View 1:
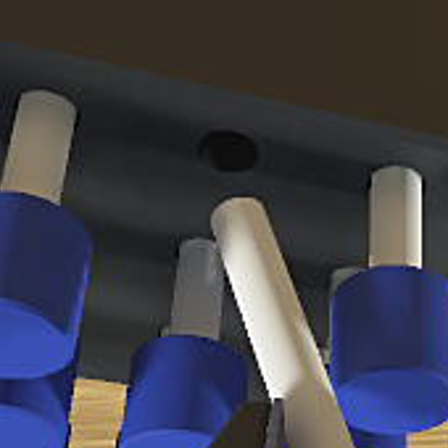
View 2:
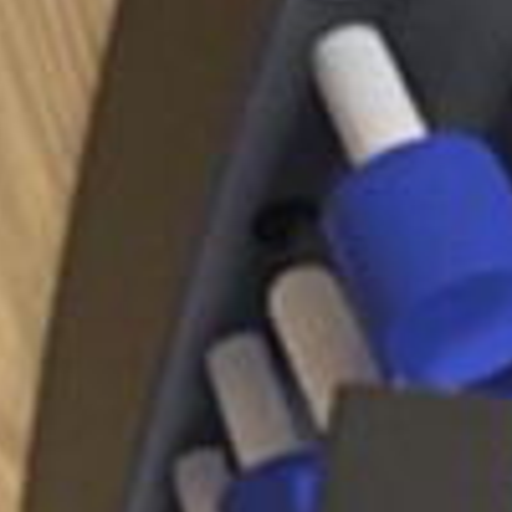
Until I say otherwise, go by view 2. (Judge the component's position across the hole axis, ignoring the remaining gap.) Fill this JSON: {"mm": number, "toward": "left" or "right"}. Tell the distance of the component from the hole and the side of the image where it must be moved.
{"mm": 1.0, "toward": "right"}
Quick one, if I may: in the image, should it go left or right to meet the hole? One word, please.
right
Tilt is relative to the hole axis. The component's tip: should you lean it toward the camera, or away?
toward
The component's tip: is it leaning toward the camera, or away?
away
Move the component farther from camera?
Yes
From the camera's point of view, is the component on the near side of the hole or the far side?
The near side.
